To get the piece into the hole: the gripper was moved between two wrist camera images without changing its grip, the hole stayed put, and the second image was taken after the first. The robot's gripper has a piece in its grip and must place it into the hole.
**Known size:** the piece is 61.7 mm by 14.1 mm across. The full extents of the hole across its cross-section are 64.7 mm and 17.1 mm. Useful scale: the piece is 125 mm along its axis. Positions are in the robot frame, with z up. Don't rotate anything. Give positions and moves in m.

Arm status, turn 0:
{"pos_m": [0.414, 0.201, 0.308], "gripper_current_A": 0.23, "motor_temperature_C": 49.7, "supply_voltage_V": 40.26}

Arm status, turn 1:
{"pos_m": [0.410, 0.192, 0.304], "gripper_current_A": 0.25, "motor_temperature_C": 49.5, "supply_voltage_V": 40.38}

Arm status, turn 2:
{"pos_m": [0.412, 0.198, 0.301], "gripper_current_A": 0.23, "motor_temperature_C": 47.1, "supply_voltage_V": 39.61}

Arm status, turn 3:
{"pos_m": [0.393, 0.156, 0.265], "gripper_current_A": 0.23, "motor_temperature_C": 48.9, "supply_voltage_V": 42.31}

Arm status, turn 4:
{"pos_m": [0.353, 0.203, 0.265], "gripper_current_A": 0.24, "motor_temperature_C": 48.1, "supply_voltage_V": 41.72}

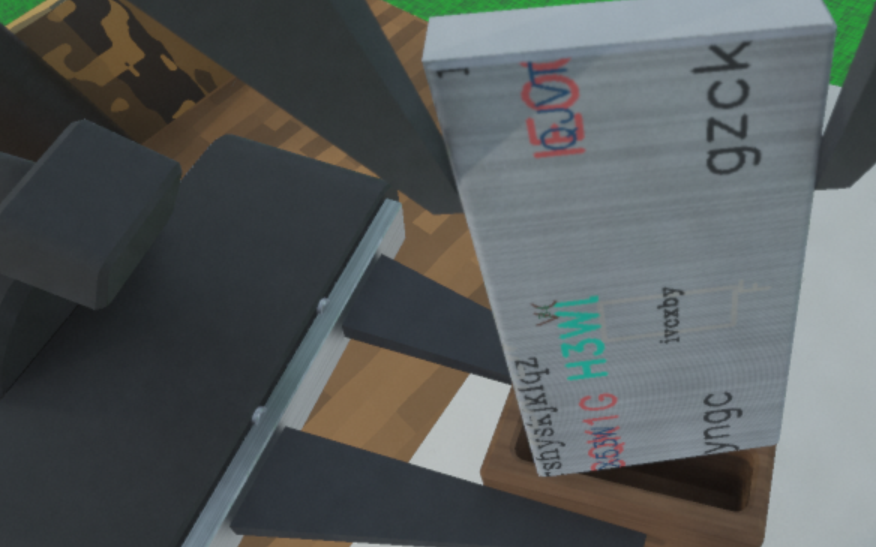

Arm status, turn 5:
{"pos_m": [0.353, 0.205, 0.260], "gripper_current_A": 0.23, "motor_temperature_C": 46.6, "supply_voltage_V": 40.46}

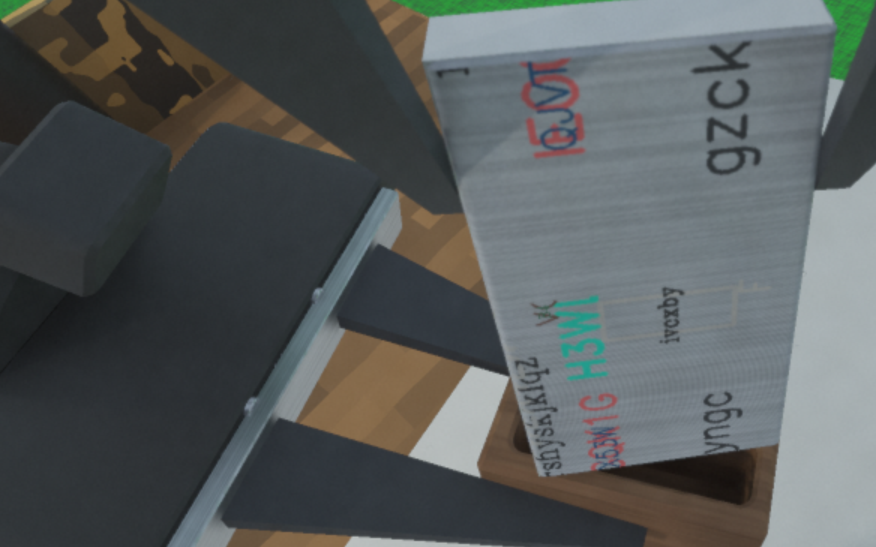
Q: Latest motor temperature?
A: 46.6 C
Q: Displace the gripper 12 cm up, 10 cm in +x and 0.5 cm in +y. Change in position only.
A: [0.100, 0.005, 0.120]
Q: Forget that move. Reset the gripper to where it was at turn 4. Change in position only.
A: [0.000, -0.002, 0.005]
